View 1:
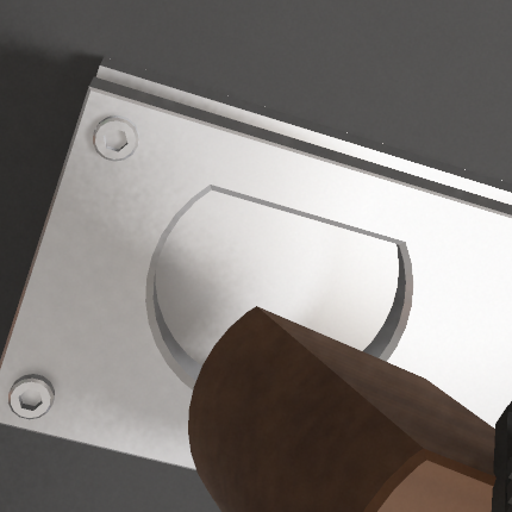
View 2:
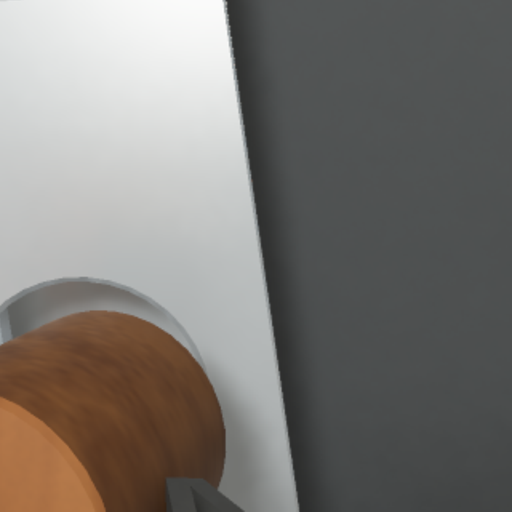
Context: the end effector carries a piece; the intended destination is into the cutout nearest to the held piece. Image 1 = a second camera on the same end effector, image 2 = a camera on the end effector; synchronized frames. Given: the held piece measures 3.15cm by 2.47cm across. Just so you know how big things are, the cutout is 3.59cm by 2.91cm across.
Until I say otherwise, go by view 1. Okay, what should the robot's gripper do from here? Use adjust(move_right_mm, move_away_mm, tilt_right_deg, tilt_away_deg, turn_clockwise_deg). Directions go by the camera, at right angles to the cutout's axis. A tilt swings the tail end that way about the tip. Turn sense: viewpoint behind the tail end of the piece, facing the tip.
adjust(-1.0, -7.5, -15, 3, -10)

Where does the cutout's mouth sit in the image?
(282, 292)

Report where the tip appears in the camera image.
(310, 407)

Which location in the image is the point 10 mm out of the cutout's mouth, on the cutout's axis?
(286, 318)

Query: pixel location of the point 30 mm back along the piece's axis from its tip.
(404, 499)

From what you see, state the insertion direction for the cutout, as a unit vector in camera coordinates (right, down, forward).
[-0.18, -0.18, 0.97]

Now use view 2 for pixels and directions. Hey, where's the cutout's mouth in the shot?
(84, 399)

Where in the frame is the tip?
(107, 431)

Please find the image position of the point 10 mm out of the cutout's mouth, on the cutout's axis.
(76, 427)

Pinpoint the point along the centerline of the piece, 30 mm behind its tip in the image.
(29, 496)

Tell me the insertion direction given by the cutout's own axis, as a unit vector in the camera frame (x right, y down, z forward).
[0.16, -0.11, 0.98]

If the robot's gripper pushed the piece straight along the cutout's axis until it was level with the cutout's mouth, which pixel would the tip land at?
(120, 367)

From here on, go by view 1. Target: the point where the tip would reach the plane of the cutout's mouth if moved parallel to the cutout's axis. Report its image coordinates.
(298, 339)
